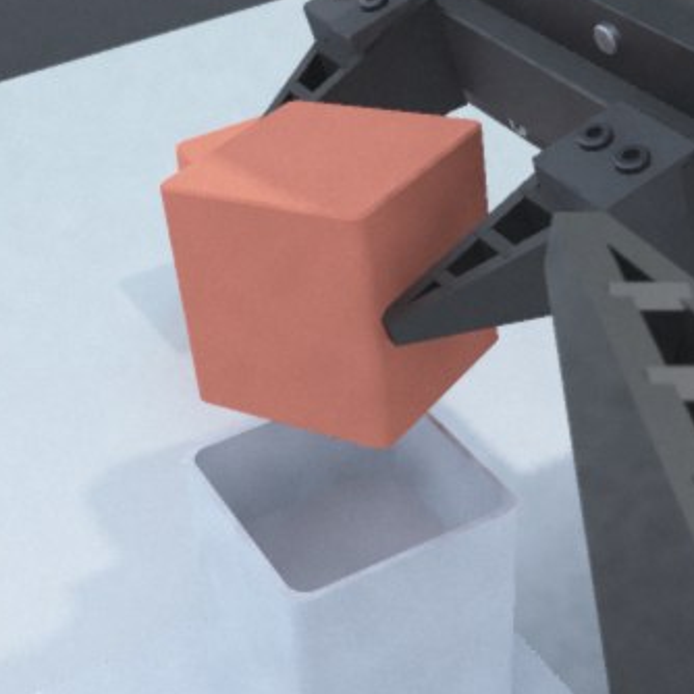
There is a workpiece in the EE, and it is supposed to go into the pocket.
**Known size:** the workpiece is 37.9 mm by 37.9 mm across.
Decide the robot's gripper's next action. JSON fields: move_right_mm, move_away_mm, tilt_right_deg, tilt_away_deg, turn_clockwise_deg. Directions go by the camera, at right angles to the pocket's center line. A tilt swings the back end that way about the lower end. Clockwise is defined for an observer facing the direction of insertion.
{"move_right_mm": -2.1, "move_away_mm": -8.7, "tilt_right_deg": 4, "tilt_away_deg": -7, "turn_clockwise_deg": 28}
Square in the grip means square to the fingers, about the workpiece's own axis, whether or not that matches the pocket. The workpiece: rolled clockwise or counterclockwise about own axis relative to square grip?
counterclockwise
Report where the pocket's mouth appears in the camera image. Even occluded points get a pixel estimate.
(344,477)
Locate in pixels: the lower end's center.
(350,369)
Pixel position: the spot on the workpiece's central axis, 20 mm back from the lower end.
(336,264)
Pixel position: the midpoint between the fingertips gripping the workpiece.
(302,252)
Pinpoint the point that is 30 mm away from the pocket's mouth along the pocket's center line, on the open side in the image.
(335,335)
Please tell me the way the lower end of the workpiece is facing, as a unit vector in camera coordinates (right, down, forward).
[0.15, 0.88, 0.46]
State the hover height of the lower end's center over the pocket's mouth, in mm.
16
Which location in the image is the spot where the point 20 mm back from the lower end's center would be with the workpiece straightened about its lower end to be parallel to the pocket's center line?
(344,271)
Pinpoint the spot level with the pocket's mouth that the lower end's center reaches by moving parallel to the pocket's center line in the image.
(354,443)
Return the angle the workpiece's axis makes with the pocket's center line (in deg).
7.9
